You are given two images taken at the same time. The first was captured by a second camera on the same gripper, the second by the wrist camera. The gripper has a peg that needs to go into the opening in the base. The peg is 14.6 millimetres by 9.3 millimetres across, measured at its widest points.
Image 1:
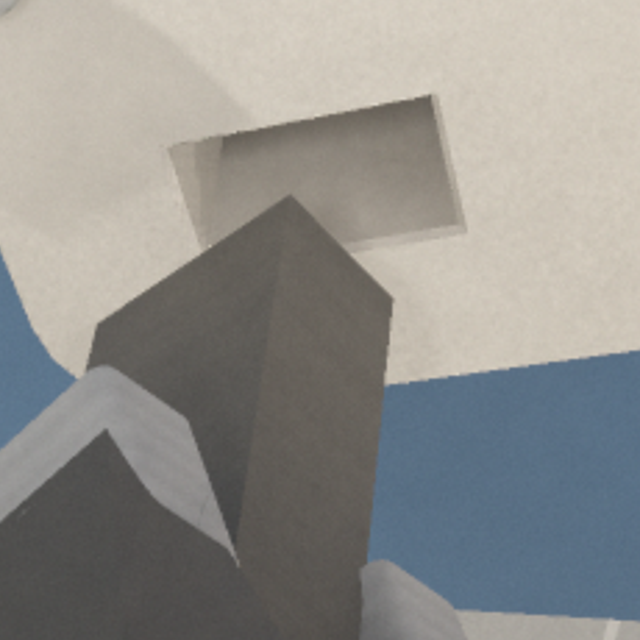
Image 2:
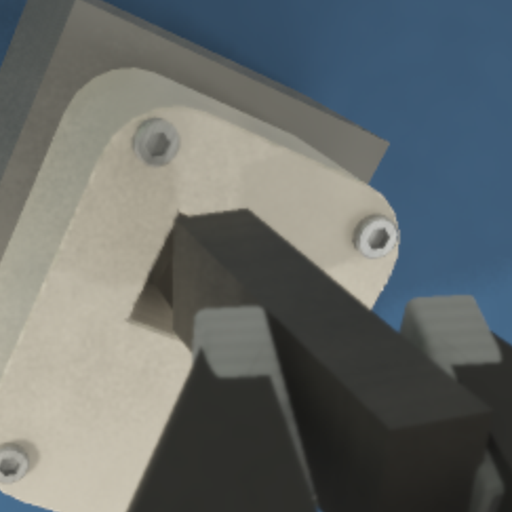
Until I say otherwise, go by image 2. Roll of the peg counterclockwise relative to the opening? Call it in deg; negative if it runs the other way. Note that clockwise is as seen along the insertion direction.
27

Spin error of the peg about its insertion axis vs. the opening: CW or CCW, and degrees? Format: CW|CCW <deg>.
CCW 27

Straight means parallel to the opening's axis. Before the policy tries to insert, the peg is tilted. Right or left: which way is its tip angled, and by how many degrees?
Left, 6 degrees

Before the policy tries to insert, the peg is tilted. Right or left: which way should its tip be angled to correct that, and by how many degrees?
Right, 6 degrees

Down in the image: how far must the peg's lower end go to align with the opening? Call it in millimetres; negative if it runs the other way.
4

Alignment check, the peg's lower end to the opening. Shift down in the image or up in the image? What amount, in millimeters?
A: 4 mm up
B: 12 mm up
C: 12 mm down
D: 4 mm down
D

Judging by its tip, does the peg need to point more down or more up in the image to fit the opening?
down

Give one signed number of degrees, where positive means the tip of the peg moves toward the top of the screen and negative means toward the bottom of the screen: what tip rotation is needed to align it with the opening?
-3
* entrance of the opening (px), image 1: (312, 190)
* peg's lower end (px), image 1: (241, 311)
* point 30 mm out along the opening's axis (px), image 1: (276, 570)
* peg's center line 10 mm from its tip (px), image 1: (222, 418)
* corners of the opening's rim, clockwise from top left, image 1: (165, 151), (430, 100), (458, 229), (205, 271)
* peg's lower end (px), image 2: (209, 270)
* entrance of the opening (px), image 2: (187, 280)
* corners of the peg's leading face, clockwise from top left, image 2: (173, 218), (247, 207), (242, 319), (172, 330)
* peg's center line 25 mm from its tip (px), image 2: (297, 359)
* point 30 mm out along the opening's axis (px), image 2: (258, 375)
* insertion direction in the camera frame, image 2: [-0.15, -0.46, 0.88]
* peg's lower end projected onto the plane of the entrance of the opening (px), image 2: (192, 249)
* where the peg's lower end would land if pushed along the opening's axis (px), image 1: (251, 219)

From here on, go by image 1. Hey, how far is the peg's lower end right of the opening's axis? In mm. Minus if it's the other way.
-3
